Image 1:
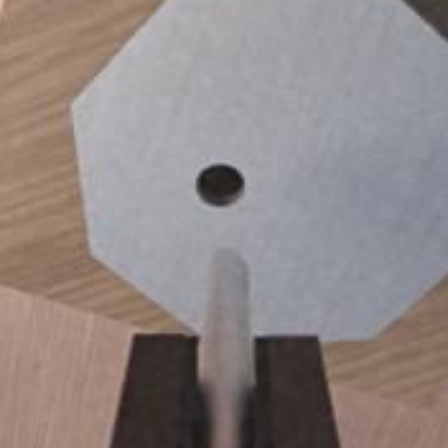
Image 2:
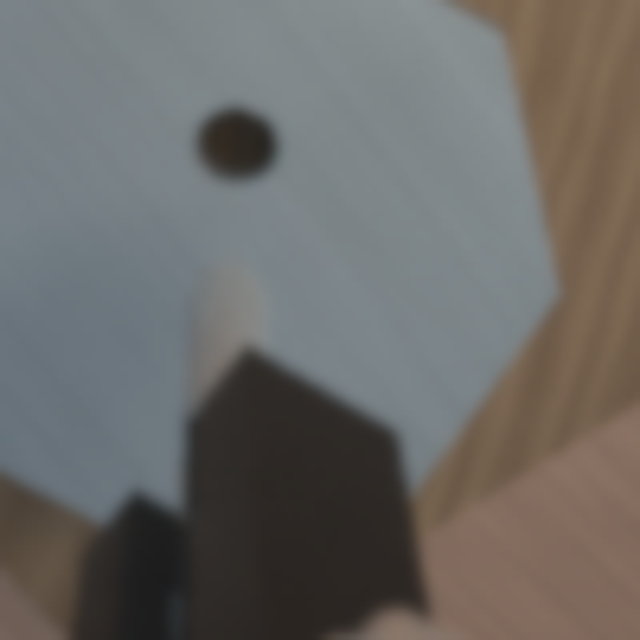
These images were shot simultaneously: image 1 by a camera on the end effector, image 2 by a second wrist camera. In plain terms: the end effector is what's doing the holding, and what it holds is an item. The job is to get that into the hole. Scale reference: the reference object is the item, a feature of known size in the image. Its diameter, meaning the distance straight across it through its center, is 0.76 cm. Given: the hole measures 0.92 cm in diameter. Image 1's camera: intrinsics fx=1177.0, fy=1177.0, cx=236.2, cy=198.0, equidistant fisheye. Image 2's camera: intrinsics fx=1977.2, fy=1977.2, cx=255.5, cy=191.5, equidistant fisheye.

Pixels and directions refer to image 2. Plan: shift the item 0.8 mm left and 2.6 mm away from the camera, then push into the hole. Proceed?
Not yet. That move goes the wrong way. Tilt the item's tail end 2° left and 3° towards the camera, pivoting on its leading end. Move the item 0.8 mm left and 2.6 mm towards the camera. Then guide it straight in.

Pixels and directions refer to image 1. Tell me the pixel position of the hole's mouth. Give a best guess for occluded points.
x=220, y=186

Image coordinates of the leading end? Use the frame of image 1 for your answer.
x=226, y=260

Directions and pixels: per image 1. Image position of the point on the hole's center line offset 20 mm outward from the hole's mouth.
x=217, y=240

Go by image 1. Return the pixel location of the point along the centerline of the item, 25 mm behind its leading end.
x=225, y=341

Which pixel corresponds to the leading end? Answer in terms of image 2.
x=228, y=280

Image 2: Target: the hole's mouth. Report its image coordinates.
x=236, y=147

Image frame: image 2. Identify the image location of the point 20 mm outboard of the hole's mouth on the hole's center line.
x=228, y=217

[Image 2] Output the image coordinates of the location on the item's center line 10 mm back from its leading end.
x=228, y=329

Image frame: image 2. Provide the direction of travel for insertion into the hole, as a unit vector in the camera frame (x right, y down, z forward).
[0.03, -0.38, 0.92]

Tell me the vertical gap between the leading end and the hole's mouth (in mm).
29.6

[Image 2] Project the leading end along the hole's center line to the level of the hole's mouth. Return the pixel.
x=241, y=169

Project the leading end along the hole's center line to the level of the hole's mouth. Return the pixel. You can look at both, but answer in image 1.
x=230, y=177

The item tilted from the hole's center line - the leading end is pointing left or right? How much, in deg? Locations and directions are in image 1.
1° left
